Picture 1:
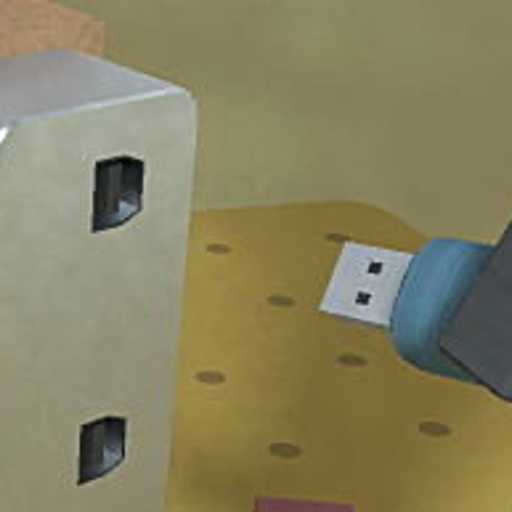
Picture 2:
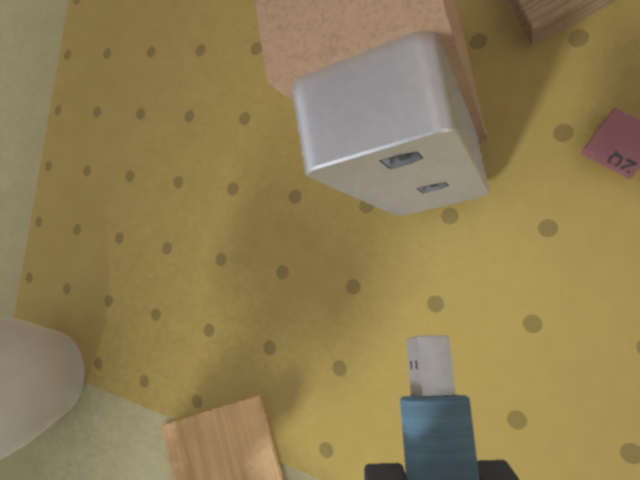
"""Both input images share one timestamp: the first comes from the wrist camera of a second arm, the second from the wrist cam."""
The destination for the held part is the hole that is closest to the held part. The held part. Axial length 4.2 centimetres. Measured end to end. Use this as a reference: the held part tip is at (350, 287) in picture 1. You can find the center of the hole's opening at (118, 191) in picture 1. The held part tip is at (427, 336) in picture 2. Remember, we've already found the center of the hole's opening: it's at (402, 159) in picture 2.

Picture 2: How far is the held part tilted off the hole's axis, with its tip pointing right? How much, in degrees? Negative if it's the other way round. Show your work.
Tip at (427, 336)
20 mm back along its center line: (437, 437)
If it were straight, that would be at (446, 433)
The difference has a component of 9.2 px left
At about 4.97 px/mm, that's 9.2 / 4.97 = 1.9 mm
Its back end leans asin(1.9 / 20) = 5° that way, so its tip points right
=> 5
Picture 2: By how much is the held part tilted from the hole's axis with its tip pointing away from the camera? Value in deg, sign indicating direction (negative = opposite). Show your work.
If it were straight, the held part would be seen about 95° from end-on
It's seen about 86° from end-on
Its back end leans 95 - 86 = 9° closer to the camera, so its tip points farther from the camera
=> 9
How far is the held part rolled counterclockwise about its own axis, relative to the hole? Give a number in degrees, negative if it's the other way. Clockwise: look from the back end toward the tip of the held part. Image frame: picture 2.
-32
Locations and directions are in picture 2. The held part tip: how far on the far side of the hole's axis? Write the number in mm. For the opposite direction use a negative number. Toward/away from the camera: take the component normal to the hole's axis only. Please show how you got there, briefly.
Picture 2: tip at (427, 336), hole at (402, 159)
Picture 1: tip at (350, 287), hole at (118, 191)
Let g be the gap along the axis, d the offset away from picture 2's camera, and s the offset to the right in picture 2
s ≈ -1.9 mm
In picture 2 it looks 38.0 mm out along the axis: 0.96 g + 0.28 d = 38.0
In picture 1 it looks -0.2 mm across the axis (down is positive): 0.97 d - 0.24 s = -0.2
Solving: g = 39.8 mm, d = -0.7 mm
=> -0.7
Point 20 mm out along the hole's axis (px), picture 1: (232, 239)
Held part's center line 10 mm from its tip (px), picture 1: (418, 301)
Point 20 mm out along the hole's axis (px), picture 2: (419, 245)
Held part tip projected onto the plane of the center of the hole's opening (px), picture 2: (393, 161)
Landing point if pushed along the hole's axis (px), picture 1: (108, 186)
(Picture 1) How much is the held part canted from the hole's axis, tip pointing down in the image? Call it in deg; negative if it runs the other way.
8
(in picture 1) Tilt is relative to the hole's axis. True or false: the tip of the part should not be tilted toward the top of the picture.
False
